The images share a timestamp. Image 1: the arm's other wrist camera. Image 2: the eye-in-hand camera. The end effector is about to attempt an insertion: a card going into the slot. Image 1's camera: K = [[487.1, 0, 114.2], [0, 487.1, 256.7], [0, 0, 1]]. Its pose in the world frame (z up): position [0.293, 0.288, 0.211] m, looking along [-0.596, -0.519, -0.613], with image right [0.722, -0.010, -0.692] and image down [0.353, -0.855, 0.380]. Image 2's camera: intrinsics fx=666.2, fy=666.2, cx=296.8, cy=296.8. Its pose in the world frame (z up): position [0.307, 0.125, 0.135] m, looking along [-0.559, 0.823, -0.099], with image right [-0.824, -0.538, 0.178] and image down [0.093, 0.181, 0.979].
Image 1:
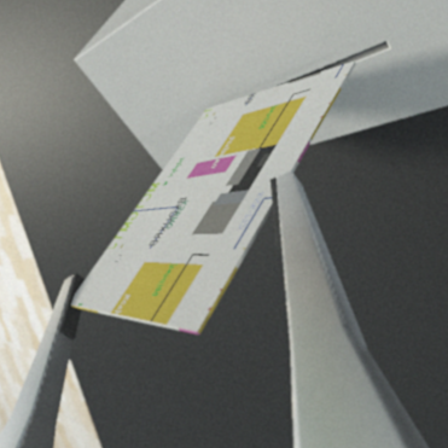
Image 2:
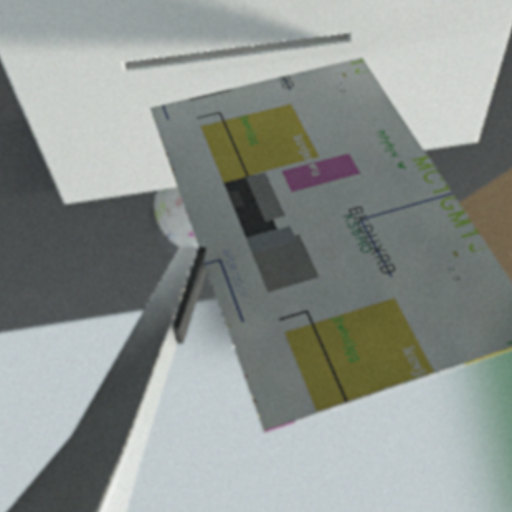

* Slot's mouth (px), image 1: (293, 83)
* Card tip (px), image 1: (270, 89)
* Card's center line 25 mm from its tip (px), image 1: (233, 145)
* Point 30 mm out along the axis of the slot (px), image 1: (263, 145)
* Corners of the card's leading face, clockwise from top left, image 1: (209, 107), (349, 62), (351, 64), (210, 109)
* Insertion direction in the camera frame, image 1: [0.46, -0.76, 0.46]
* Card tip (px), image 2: (258, 82)
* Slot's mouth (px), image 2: (239, 51)
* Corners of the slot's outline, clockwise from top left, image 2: (124, 62), (349, 33), (348, 41), (126, 70)
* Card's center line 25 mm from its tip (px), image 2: (293, 150)
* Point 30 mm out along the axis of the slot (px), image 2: (260, 137)
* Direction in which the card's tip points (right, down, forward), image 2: [-0.34, -0.78, 0.53]
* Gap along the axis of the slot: 6.9 mm
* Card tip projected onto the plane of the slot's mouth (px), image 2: (254, 64)
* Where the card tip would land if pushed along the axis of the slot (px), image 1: (277, 76)
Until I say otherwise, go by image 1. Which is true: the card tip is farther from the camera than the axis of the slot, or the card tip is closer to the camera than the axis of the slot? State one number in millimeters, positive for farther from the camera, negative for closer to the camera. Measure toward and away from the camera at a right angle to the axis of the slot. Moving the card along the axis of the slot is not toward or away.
0.0
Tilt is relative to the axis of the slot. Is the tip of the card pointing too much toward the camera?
Yes
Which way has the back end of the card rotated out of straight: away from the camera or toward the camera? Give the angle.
Away from the camera, 7°
